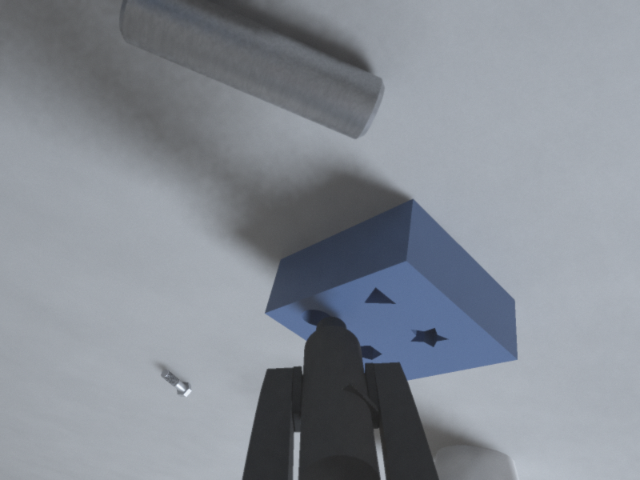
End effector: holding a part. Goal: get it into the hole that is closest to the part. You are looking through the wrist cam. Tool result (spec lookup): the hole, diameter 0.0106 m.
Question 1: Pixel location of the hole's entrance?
[317, 318]
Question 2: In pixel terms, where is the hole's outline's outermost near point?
[318, 310]
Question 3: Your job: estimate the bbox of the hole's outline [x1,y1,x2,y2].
[301, 309, 332, 326]
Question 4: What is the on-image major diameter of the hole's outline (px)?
32
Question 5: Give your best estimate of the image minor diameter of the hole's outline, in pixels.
16
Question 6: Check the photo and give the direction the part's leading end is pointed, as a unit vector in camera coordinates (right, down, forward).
[-0.01, -0.33, 0.94]
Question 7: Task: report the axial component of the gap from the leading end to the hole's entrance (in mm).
3.7
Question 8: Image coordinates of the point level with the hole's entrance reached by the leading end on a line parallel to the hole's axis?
[333, 320]
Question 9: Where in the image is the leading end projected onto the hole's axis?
[315, 327]
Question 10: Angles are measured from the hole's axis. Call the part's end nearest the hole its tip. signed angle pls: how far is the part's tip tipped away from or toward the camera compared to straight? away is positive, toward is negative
+33.8°
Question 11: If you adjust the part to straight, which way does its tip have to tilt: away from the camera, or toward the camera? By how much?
Toward the camera, 33.8 degrees
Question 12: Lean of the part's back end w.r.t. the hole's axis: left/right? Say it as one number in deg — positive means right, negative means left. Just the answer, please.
6.4
